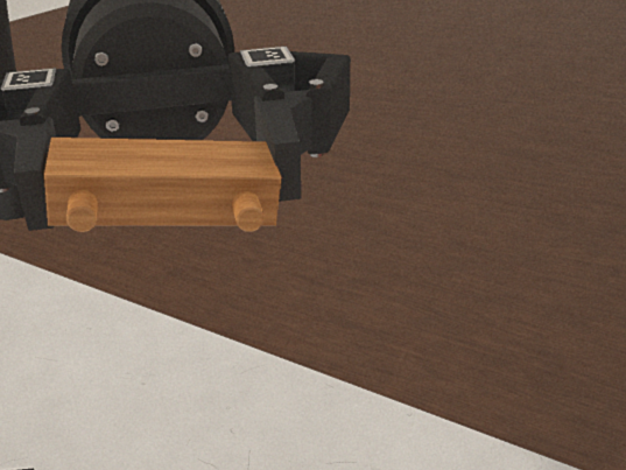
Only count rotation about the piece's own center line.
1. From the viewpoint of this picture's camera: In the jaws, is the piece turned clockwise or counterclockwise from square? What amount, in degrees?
8° clockwise
